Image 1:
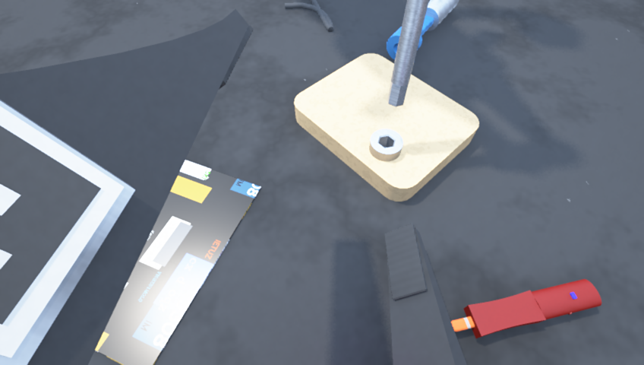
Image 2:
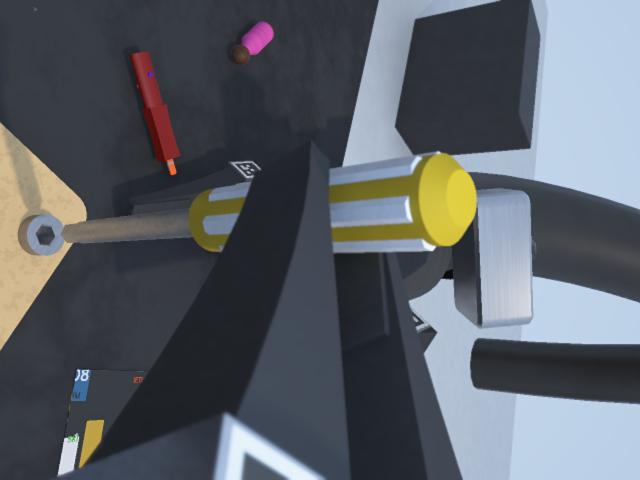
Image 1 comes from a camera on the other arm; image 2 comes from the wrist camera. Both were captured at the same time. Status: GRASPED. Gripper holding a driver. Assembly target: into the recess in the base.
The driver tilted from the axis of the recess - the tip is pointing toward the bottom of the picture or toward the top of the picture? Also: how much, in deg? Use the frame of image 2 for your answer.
down, 2°
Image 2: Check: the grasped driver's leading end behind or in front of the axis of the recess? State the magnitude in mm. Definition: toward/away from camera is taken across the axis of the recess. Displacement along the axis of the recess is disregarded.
in front, 4.2 mm
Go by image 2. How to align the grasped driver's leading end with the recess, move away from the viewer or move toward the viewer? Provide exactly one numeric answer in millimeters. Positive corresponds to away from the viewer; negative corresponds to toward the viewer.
4.2
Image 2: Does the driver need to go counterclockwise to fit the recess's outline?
No
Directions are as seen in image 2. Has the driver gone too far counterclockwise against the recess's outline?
Yes
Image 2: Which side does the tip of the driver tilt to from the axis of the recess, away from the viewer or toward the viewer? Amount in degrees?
away, 14°
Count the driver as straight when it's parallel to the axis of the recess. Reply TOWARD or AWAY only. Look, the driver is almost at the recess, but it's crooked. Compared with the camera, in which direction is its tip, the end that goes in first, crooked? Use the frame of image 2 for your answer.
AWAY
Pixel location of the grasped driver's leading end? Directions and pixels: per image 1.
[395, 103]
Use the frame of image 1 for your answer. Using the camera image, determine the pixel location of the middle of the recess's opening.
[386, 141]
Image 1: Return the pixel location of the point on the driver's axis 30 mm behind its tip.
[411, 31]
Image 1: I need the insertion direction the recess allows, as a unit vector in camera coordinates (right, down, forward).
[-0.01, 0.56, 0.83]
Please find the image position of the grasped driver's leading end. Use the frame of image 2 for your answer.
[70, 233]
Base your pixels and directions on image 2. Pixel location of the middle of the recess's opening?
[46, 235]
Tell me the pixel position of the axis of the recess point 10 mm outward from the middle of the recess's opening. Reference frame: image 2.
[63, 234]
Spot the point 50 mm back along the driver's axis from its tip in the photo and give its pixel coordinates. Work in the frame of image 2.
[140, 227]
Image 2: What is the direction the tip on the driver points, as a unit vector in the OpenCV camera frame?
[-0.71, 0.03, 0.70]
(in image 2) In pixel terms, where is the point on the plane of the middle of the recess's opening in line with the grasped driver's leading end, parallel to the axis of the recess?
[36, 234]
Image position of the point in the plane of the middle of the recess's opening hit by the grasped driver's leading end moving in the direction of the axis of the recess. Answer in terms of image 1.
[388, 134]
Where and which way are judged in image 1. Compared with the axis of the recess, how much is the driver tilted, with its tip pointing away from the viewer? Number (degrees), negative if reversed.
-14
